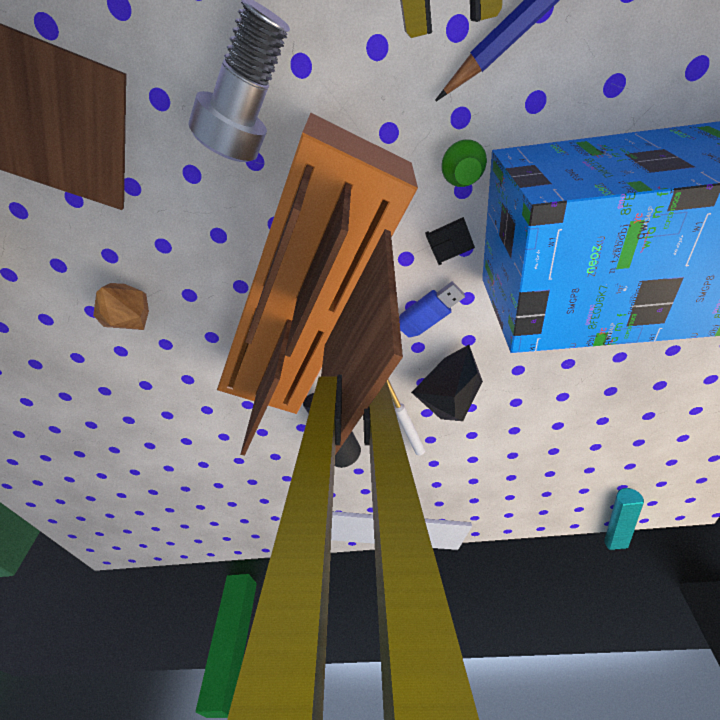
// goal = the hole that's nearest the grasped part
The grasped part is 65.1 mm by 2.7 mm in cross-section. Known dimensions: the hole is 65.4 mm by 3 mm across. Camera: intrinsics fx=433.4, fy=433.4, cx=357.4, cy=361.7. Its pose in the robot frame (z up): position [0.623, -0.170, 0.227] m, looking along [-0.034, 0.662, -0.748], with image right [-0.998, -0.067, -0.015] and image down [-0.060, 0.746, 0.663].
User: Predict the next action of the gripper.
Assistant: It's lined up and straight, so guide it straight in.

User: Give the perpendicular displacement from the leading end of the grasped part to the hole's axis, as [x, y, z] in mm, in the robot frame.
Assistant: [-0.1, 0.0, 0.0]

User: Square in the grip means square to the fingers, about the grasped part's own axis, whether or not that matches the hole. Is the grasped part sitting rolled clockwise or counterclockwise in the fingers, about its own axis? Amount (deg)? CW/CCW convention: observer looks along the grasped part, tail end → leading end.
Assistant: 23.9 degrees clockwise

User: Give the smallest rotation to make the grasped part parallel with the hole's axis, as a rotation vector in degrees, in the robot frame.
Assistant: [0, 0, 0]

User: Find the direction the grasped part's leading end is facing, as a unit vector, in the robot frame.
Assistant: [0.00, 0.00, -1.00]

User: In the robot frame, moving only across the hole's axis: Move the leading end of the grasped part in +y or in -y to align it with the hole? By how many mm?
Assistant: 0 mm
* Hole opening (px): (355,261)
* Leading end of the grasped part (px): (354,293)
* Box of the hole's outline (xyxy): [328, 199, 388, 312]
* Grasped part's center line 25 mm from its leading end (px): (352,328)
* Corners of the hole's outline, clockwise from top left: (382,199), (388,202), (333,312), (328,310)
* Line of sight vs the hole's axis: 28.5 degrees
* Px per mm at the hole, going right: 2.0
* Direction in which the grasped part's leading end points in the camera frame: [0.02, -0.66, 0.75]
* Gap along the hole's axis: 29 mm
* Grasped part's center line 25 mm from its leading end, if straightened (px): (353,328)
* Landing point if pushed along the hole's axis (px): (355,261)
